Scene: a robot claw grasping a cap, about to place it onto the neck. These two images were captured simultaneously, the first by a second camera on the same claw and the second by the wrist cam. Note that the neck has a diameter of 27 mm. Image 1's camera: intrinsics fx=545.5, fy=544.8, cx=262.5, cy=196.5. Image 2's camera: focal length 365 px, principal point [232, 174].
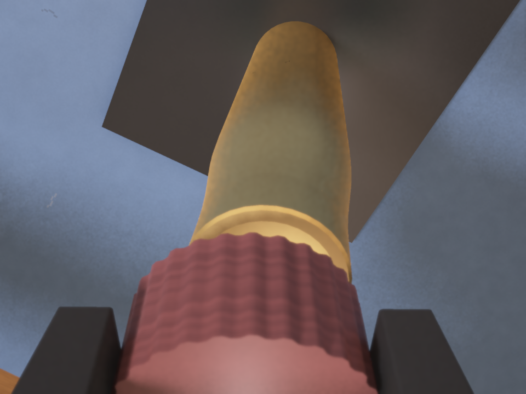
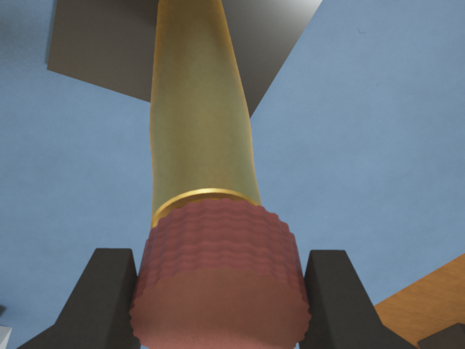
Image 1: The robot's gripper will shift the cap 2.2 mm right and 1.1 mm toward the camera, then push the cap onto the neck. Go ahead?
Not yet. Swing the cap's back end 7 degrees left and 8 degrees toward the camera, pivoting on its leading end. Then make that move, and slide it straight on.
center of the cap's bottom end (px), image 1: [246, 318]
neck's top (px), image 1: [266, 280]
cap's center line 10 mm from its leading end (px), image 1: [245, 376]
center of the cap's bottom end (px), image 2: [221, 255]
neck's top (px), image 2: [208, 229]
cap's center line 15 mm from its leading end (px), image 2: [220, 318]
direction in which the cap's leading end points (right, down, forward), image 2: [-0.01, -0.60, 0.80]
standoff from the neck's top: 8.1 mm
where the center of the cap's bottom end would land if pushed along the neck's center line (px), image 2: [218, 226]
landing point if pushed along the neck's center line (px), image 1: [252, 284]
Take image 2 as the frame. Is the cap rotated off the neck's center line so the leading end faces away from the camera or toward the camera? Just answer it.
away
